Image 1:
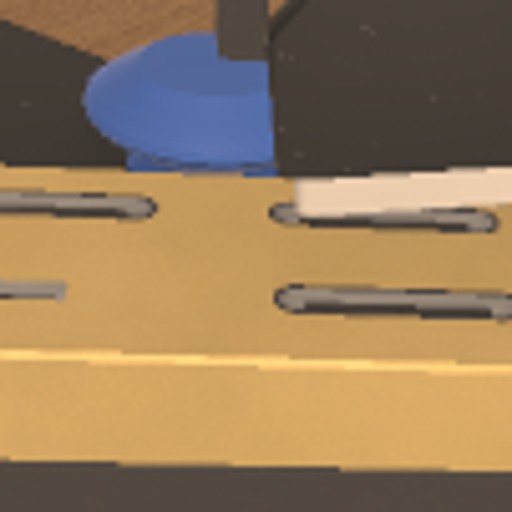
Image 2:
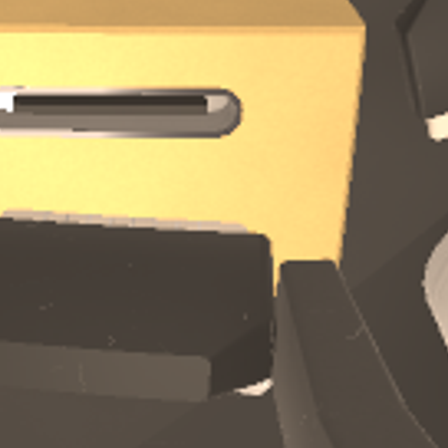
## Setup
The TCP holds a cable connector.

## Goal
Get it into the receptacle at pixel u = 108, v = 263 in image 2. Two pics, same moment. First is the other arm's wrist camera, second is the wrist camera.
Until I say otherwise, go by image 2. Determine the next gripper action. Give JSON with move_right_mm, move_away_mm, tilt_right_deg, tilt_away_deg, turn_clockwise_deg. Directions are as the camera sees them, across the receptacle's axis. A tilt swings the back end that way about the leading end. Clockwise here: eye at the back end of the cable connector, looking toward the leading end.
{"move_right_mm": -2.1, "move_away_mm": 11.5, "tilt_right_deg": 7, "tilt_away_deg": 4, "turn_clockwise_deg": 0}

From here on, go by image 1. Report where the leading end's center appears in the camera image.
[411, 203]

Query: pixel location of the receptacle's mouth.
[399, 302]

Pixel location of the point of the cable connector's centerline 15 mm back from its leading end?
[410, 105]

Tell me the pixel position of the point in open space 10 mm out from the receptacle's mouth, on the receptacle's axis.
[406, 242]

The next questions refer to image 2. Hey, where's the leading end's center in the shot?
[123, 231]

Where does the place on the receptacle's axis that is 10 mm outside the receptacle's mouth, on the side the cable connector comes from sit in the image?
[108, 301]

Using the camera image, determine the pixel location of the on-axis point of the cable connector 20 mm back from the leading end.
[105, 309]

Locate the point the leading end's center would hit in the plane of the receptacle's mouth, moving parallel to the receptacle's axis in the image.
[122, 196]

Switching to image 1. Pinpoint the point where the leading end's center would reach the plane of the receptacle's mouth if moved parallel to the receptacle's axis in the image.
[404, 261]

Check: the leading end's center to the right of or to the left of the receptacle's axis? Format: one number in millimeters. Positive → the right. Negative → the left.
0.0
